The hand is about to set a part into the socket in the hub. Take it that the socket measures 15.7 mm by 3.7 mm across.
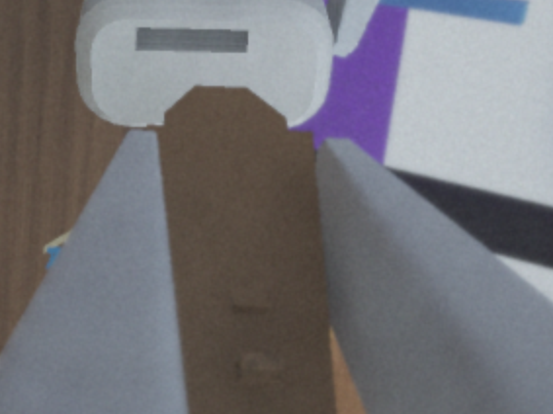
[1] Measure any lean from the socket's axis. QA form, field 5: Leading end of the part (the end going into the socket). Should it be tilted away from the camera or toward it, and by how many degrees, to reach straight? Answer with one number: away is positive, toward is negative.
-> 8°
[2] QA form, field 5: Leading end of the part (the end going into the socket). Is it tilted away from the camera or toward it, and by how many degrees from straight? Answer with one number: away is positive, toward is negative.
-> -8°
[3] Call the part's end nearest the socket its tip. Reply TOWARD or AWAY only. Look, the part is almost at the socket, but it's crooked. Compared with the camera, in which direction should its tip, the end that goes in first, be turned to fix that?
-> AWAY
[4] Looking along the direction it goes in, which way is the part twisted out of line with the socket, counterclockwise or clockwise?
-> It's twisted 4° clockwise out of line.
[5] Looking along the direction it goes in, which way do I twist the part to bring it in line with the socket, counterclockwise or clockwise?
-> Twist it 4° counterclockwise.
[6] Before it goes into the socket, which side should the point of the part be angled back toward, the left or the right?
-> It should be angled back toward the right.
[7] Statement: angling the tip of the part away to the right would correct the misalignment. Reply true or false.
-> true
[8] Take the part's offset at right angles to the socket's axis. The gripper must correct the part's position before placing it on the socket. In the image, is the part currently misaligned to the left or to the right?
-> To the right
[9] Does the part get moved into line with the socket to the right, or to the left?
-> left
